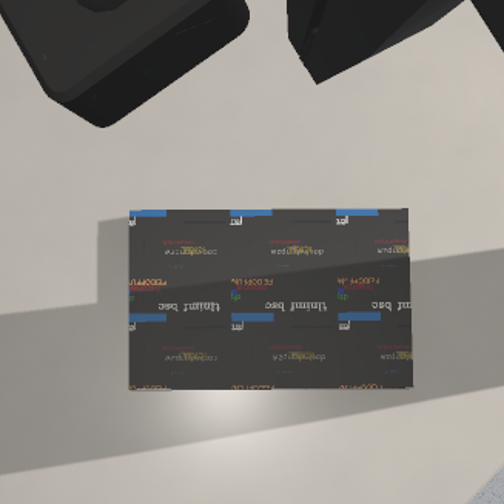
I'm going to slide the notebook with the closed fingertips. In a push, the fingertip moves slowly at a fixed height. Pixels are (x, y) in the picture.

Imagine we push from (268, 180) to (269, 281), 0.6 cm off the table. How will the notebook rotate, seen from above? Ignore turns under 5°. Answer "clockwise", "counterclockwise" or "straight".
straight
